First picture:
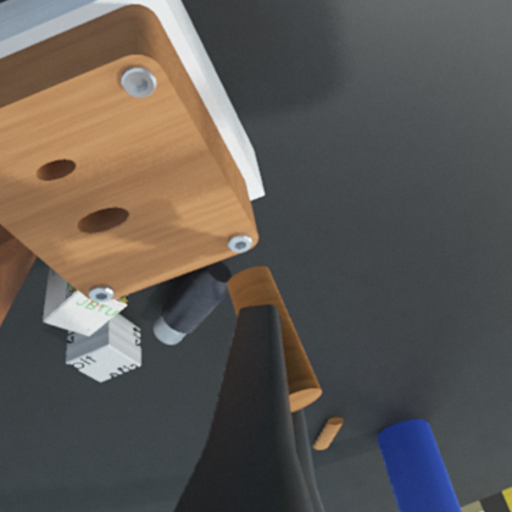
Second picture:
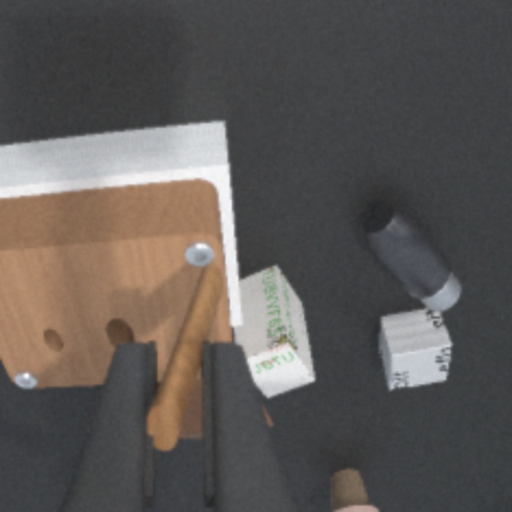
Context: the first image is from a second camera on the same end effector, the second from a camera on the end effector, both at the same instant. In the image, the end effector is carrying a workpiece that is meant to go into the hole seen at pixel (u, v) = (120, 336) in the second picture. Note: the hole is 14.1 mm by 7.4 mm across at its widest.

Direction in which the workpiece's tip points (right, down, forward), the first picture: [-0.28, -0.53, 0.80]
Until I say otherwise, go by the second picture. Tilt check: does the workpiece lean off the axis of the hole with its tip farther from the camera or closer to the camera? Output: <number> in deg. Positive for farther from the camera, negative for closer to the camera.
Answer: +7
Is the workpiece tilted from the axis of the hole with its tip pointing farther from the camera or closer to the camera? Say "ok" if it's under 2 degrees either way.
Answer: Farther
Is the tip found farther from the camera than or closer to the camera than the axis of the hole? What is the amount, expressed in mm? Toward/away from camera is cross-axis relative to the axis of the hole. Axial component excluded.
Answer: Closer, 32 mm
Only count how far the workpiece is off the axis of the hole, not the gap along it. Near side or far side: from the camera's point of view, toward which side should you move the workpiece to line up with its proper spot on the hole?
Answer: Far side
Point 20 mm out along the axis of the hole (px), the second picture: [115, 394]
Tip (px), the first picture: [248, 277]
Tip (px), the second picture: [211, 285]
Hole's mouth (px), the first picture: [102, 221]
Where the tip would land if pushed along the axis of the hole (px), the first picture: [242, 245]
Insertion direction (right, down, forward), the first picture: [-0.20, -0.73, 0.65]
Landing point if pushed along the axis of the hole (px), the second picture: [209, 250]
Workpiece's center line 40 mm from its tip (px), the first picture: [288, 386]
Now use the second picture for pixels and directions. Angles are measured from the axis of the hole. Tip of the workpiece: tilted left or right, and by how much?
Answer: Right by 13°
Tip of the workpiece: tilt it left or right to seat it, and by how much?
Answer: Left by 13°
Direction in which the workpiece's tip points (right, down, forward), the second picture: [0.20, -0.51, 0.84]
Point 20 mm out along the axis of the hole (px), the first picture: [100, 282]
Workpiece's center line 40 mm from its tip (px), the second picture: [168, 411]
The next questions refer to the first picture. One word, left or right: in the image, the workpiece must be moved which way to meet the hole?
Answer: left
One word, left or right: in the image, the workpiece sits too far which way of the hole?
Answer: right
